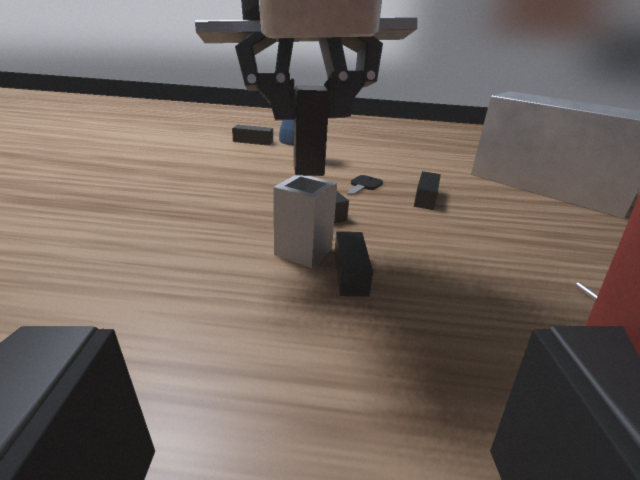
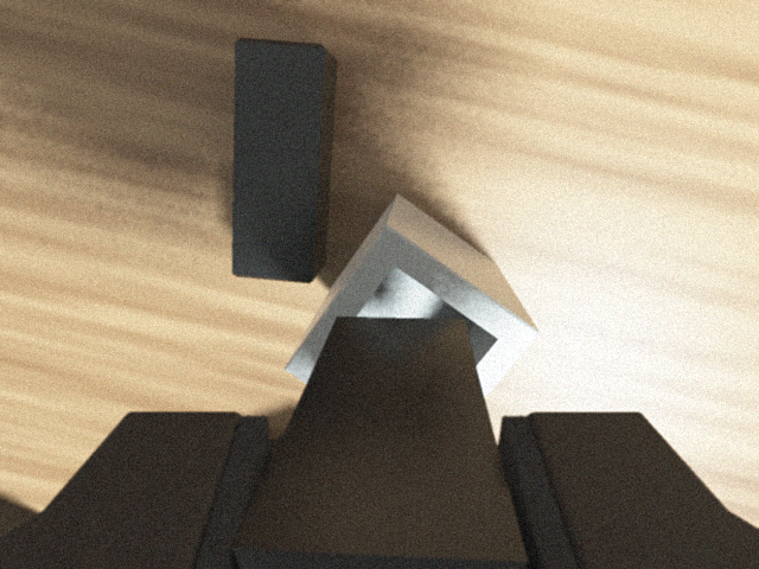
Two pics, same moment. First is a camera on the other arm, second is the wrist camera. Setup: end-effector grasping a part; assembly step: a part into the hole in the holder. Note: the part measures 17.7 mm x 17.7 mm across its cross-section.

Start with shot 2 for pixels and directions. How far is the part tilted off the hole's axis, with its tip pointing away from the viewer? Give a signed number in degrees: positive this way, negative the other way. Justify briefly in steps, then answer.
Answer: Tip at (399, 374)
30 mm back along its center line: (390, 502)
If it were straight, that would be at (390, 502)
The difference has a component of 0.0 px toward the viewer
At about 9.32 px/mm, that's 0.0 / 9.32 = 0.0 mm
Its back end leans asin(0.0 / 30) = 0° that way
Answer: 0
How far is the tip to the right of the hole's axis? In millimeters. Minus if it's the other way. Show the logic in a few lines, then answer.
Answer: Tip at (399, 374), hole at (408, 352)
Gap along the axis ≈ 8.8 mm
Pushed straight in, it lands at (401, 352)
Its miss has a component of 7.6 px to the left
Scale that way ≈ 6.28 px/mm
Offset = 7.6 / 6.28 = 1.2 mm
Answer: -1.2
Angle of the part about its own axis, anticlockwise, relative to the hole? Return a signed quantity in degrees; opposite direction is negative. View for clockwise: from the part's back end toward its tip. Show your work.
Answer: Across its tip, its midline runs from (344, 372) to (455, 375)
Matched to the hole, that would run from (354, 343) to (444, 404)
So it's rolled about 35° anticlockwise
Answer: 35
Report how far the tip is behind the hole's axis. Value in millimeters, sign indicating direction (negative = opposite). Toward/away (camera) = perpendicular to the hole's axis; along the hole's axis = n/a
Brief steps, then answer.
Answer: Shot 2: tip at (399, 374), hole at (408, 352)
Shot 1: tip at (308, 171), hole at (306, 184)
Let g be the gap along the axis, d the offset away from shot 2's camera, and s the offset to the right in shot 2
s ≈ -1.2 mm
In shot 2 it looks 3.2 mm out along the axis: 0.36 g + 0.93 d + 0.02 s = 3.2
In shot 1 it looks 8.2 mm out along the axis: 0.93 g + 0.37 d - 0.02 s = 8.2
Solving: g = 8.8 mm, d = 0.1 mm
Answer: 0.1
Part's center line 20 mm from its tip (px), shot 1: (309, 138)
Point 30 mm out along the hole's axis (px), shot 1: (307, 136)
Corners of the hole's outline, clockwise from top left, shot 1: (283, 185), (300, 176), (327, 183), (312, 193)
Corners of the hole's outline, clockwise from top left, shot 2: (393, 265), (498, 339), (422, 432), (321, 364)
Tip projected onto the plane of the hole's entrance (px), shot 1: (308, 184)
